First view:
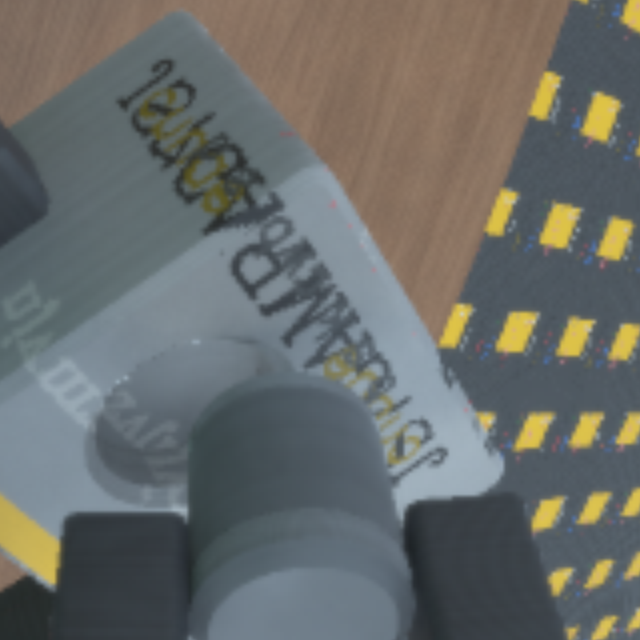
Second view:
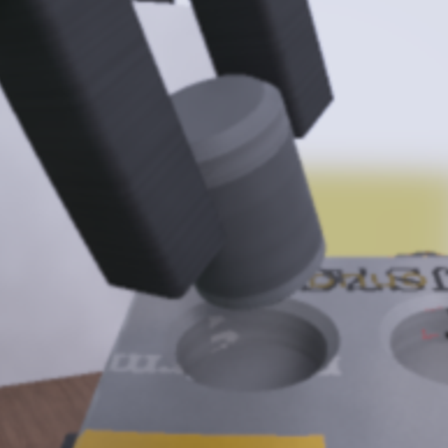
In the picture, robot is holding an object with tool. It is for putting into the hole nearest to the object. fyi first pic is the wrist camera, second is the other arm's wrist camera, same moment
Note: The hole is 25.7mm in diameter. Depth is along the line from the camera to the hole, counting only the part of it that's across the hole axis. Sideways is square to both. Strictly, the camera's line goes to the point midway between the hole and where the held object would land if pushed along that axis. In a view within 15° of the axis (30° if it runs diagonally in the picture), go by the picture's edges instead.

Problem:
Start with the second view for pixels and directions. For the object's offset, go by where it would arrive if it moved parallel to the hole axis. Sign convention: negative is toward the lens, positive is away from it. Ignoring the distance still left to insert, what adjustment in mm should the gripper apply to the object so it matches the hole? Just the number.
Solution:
-8.7
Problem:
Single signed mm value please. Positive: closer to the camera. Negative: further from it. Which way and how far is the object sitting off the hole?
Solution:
-8.7
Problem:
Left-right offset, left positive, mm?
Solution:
-2.1 mm
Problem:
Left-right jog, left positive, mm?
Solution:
2.1 mm
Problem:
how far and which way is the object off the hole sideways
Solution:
2.1 mm right
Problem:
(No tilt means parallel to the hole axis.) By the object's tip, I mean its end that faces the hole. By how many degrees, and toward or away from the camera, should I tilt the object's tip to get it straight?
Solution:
13 degrees, toward the camera.
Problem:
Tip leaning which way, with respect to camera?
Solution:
Away from the camera.
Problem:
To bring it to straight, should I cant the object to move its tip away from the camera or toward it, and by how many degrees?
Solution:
Tip toward the camera, 13°
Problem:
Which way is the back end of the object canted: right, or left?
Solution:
It's canted left.
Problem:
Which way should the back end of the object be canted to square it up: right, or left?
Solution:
It should be canted right.
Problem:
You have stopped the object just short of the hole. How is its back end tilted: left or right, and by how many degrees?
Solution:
Left, 16°
